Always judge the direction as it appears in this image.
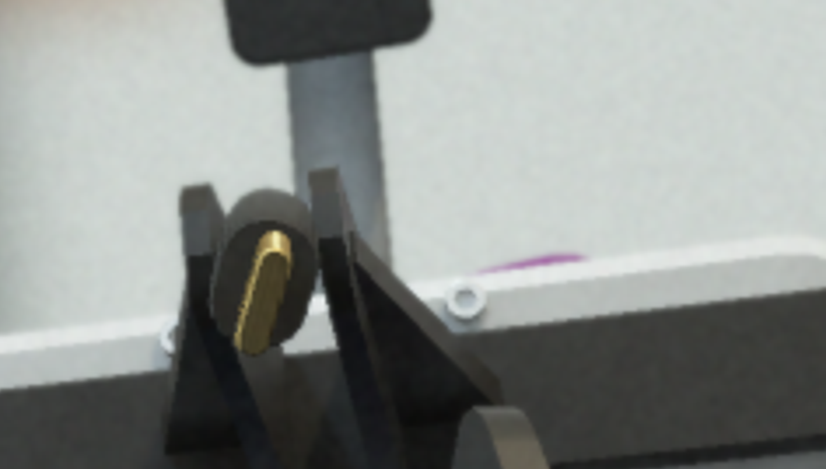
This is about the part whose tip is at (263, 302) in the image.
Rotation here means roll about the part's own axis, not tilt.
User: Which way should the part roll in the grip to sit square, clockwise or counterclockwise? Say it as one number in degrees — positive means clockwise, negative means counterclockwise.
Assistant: -24
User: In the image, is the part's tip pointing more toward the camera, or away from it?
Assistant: Toward
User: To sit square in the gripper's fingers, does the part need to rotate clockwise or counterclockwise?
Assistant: Counterclockwise
